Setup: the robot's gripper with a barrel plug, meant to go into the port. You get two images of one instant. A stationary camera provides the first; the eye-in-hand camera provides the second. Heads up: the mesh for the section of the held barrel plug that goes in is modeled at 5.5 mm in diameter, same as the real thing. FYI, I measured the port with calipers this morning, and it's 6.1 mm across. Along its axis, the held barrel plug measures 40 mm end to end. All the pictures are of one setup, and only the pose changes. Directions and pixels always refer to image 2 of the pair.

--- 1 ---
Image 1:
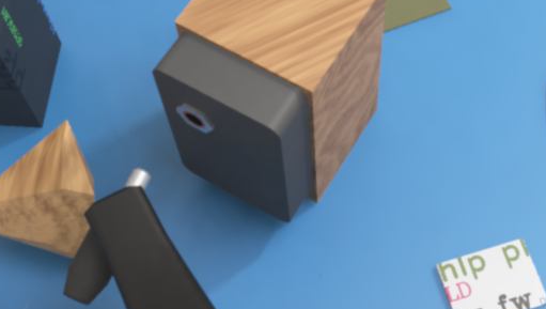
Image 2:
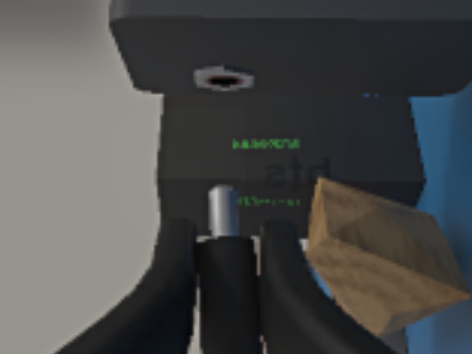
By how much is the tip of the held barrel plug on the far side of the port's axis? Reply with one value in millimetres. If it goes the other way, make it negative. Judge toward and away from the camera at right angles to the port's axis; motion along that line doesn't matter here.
3.1
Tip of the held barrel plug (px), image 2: [223, 188]
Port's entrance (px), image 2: [224, 81]
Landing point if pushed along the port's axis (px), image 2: [224, 85]
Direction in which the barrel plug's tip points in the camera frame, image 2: [-0.05, -0.94, 0.33]
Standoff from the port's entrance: 21.2 mm

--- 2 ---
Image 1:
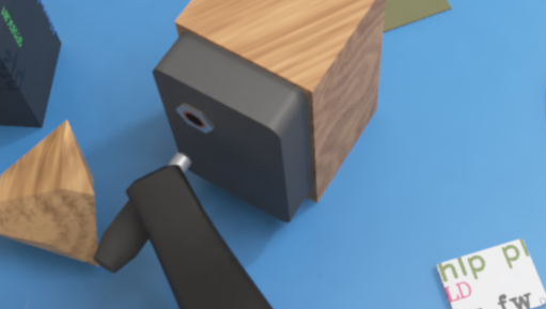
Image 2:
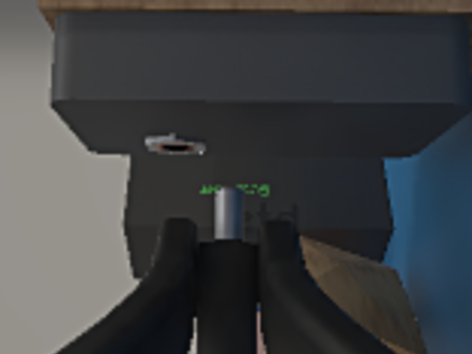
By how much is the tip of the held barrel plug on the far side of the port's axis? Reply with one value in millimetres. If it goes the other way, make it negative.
-0.7
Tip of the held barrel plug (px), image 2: [229, 187]
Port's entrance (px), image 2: [176, 147]
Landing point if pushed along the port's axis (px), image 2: [230, 148]
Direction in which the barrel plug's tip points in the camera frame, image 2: [0.02, -0.98, 0.20]
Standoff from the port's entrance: 7.9 mm

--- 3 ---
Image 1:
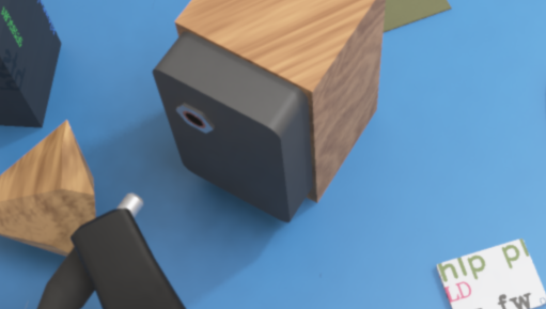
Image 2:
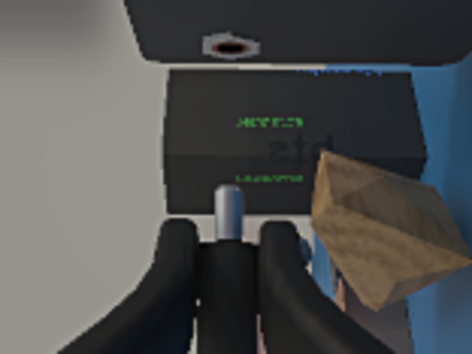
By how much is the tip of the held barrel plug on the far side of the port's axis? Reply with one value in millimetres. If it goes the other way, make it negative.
0.0
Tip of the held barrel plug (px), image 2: [229, 187]
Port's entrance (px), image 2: [230, 48]
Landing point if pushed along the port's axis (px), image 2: [230, 48]
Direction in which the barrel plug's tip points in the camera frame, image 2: [0.02, -0.98, 0.20]
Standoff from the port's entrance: 28.7 mm

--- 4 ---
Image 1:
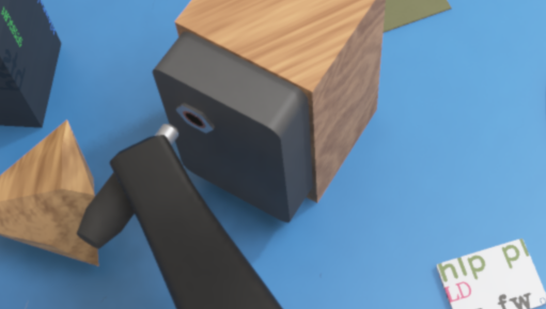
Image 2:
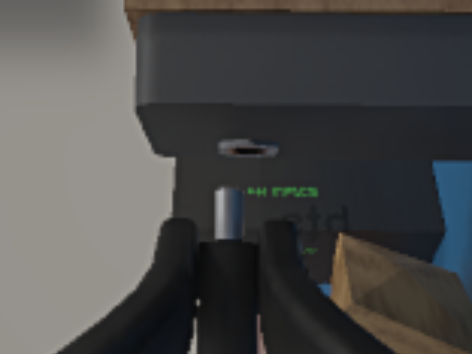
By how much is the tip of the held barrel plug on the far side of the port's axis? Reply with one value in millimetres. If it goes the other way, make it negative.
2.4
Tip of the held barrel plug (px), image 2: [229, 187]
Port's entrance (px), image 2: [248, 151]
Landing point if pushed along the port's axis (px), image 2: [229, 153]
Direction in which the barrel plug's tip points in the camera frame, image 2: [0.02, -0.98, 0.20]
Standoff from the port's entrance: 6.8 mm
